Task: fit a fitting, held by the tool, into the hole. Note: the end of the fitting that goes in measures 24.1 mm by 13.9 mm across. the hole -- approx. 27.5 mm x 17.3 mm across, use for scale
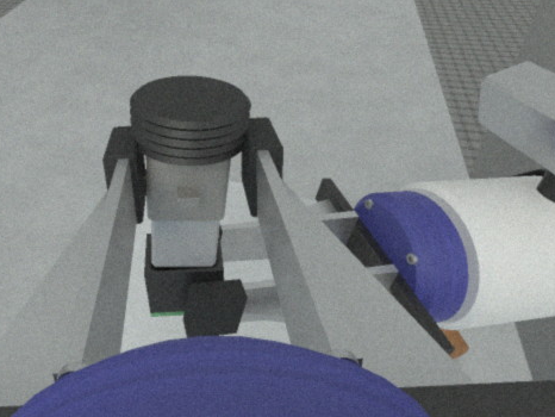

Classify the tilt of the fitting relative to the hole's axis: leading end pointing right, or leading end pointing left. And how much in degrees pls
left, 6°
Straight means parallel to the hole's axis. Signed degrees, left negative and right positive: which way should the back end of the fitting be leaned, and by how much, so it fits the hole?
-6°
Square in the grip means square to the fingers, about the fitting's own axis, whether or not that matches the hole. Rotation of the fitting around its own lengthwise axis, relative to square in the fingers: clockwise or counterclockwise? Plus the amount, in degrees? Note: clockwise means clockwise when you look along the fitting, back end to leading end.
counterclockwise, 1°
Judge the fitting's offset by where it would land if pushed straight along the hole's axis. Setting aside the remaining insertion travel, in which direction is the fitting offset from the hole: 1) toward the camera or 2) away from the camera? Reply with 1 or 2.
1
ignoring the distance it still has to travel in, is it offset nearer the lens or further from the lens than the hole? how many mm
nearer the lens, 11.1 mm
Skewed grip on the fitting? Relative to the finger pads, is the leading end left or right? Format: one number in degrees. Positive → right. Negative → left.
-6
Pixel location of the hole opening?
[183, 251]
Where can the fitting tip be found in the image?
[183, 252]
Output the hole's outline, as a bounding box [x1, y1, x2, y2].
[150, 233, 217, 269]
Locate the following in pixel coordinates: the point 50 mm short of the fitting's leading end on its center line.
[188, 148]
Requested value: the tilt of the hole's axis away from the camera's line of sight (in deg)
41°
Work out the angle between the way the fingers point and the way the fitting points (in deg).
81°
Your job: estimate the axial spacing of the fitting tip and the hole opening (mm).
11.8 mm
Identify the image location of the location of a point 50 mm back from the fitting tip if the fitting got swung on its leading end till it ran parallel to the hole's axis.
[173, 148]
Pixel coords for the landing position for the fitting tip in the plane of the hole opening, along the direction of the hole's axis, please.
[184, 272]
